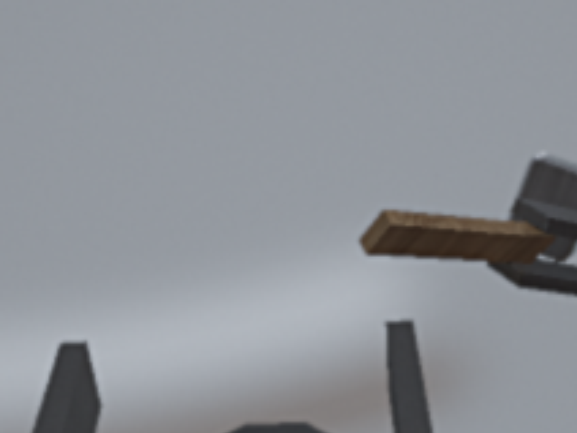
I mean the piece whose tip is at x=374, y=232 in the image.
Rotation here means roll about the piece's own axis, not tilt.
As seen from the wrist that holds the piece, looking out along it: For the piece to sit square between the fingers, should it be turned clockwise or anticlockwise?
clockwise

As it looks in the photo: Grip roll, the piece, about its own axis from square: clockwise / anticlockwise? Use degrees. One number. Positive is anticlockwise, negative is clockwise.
-25

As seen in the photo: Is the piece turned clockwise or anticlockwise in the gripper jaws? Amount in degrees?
25° clockwise

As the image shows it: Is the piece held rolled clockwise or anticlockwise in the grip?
clockwise
